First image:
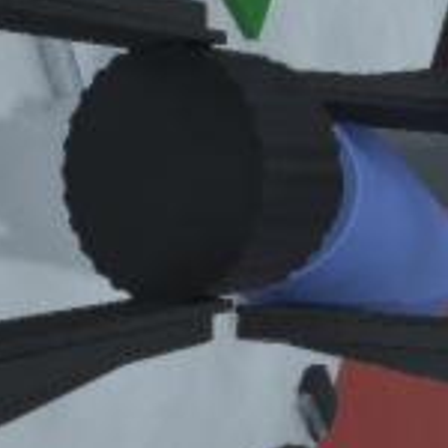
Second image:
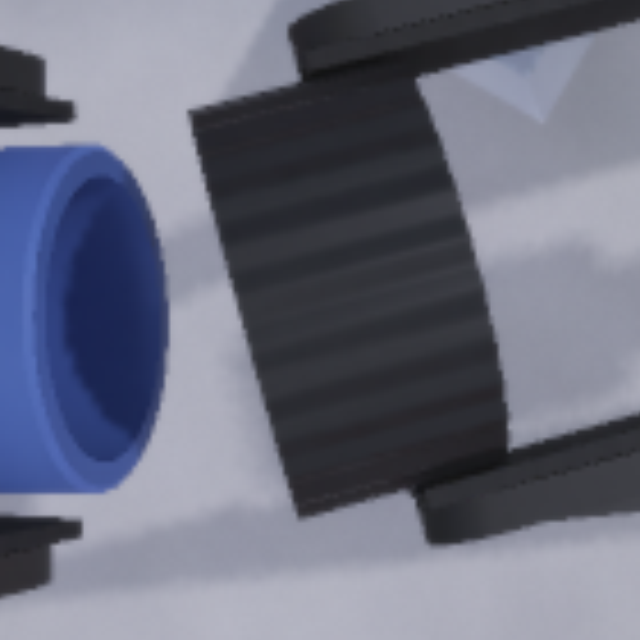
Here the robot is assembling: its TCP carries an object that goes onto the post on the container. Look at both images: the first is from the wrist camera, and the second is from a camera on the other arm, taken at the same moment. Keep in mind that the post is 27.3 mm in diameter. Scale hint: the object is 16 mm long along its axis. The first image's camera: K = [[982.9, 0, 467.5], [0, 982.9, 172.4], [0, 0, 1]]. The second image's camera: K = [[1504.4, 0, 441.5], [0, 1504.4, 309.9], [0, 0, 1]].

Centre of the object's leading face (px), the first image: (242, 171)
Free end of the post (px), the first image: (270, 190)
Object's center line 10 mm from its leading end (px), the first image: (192, 172)
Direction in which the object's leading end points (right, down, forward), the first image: [0.43, -0.01, 0.90]
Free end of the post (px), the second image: (108, 318)
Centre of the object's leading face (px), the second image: (244, 316)
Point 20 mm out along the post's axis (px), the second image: (357, 314)
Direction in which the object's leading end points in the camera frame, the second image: [-0.96, 0.26, -0.11]
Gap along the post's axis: 11.1 mm
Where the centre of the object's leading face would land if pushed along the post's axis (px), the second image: (108, 318)
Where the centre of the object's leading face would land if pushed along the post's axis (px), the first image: (270, 190)
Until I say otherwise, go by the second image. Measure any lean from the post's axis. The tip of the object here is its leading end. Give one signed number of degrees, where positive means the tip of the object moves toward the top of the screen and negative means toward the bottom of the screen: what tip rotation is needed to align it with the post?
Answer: 14
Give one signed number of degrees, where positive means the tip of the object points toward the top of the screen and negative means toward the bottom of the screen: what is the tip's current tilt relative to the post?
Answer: -14
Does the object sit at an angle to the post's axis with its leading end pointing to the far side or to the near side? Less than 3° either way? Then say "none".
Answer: Near side
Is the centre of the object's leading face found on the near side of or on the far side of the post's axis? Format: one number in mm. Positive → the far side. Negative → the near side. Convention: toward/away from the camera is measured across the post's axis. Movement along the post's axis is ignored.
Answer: 0.0
